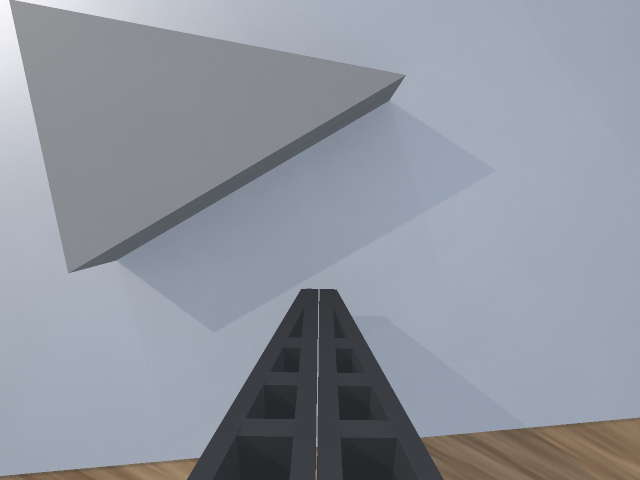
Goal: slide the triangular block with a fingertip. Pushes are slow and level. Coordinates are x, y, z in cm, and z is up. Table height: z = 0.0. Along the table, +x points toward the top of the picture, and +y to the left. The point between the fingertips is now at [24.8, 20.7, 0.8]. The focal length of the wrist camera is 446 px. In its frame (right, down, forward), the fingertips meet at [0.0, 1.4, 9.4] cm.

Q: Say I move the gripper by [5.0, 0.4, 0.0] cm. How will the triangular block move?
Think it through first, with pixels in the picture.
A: The push goes from [318, 305] to [297, 62].
In the picture, it goes mostly up.
The center of mass is at [177, 127].
The push's line passes right of the center of mass.
Pushing up, right of the center of mass, turns it counterclockwise.
Answer: It slides, and turns counterclockwise by about 30° (seen from above).
